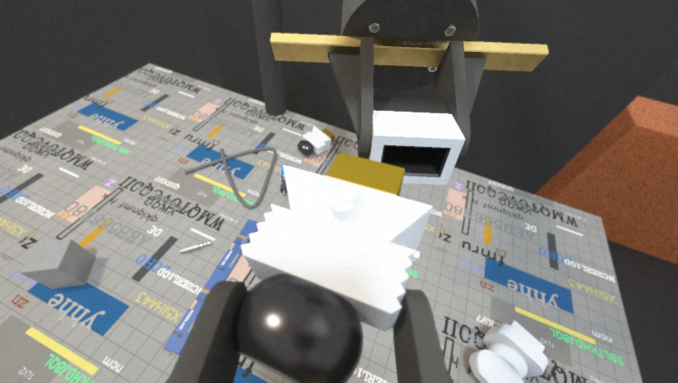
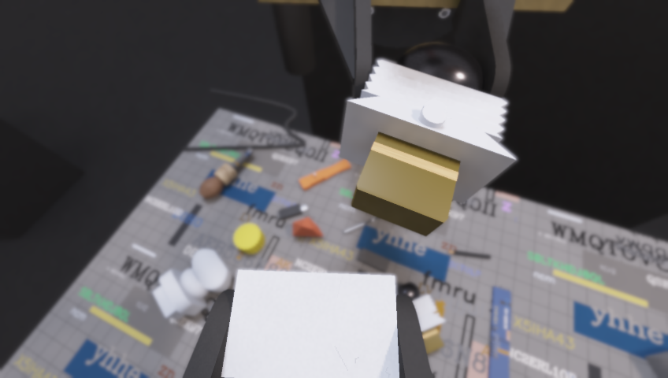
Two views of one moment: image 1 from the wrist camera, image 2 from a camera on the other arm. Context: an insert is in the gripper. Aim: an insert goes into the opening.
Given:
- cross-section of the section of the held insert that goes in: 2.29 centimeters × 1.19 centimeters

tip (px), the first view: (370, 172)
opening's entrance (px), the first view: (413, 161)
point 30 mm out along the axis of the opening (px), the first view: (428, 217)
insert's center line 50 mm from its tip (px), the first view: (306, 310)
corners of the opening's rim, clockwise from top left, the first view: (385, 147), (447, 149), (438, 175), (381, 173)
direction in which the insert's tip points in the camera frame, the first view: [0.38, -0.70, 0.60]
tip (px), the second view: (393, 214)
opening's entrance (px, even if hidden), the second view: (318, 276)
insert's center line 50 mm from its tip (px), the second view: (434, 87)
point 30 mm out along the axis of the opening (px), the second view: (324, 170)
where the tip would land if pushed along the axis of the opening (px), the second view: (396, 277)
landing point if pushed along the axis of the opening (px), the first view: (368, 147)

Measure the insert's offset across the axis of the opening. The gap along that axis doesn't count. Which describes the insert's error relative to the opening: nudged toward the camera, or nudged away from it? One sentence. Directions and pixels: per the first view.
It's nudged toward the camera.

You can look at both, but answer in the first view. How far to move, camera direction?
11.5 mm away from the camera.

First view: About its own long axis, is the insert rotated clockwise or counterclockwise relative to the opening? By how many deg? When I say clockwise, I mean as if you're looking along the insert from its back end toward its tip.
counterclockwise, 2°

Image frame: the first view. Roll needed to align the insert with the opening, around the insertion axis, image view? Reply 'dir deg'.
cw 2

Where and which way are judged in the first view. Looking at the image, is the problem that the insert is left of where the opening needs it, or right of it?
It's left of it.

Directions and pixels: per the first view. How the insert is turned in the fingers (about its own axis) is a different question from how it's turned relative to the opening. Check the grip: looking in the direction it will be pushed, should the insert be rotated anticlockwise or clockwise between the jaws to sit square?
It should be rotated clockwise between the jaws.

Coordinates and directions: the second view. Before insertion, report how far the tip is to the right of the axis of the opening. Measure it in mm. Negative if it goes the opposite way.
19.2

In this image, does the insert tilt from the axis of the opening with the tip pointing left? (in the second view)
yes

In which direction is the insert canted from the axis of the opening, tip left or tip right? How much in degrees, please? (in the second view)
left, 19°
